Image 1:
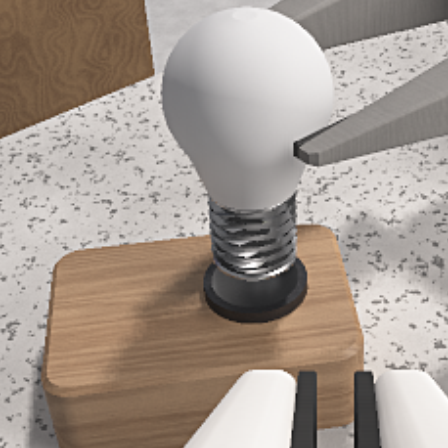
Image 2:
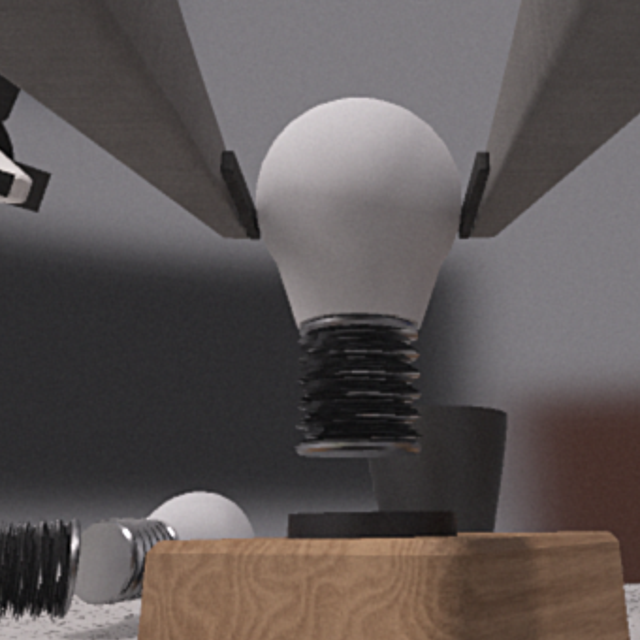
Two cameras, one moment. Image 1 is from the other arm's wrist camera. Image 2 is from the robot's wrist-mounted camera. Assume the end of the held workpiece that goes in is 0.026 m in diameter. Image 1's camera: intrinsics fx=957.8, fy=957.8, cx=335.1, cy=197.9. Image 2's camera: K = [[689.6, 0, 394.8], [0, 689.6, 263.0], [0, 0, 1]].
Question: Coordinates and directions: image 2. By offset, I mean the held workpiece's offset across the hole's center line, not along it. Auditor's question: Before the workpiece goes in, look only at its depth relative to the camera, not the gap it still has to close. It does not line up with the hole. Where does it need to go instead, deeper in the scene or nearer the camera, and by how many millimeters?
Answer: Nearer the camera, 1.6 mm

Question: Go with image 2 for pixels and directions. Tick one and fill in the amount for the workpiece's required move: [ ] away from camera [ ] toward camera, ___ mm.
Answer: Toward camera, 1.6 mm

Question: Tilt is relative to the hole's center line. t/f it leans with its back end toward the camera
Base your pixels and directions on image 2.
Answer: true
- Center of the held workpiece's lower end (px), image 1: (254, 256)
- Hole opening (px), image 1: (255, 277)
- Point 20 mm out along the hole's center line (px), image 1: (251, 226)
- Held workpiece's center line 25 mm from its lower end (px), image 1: (251, 187)
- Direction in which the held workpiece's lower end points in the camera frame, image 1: [-0.02, 0.83, 0.56]
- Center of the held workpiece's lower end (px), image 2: (358, 454)
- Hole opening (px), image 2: (372, 513)
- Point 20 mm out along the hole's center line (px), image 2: (372, 408)
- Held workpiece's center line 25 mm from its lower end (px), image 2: (359, 332)
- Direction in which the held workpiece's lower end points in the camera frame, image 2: [0.01, 0.95, -0.32]
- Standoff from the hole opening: 0.0112 m
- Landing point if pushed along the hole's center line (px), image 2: (358, 513)
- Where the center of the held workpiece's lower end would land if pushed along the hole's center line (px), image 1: (256, 284)

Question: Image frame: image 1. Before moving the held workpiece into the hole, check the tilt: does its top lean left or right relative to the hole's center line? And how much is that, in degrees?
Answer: 2 degrees right

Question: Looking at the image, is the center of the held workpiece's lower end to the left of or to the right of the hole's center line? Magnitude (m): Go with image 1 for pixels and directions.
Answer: 0.0003 m right
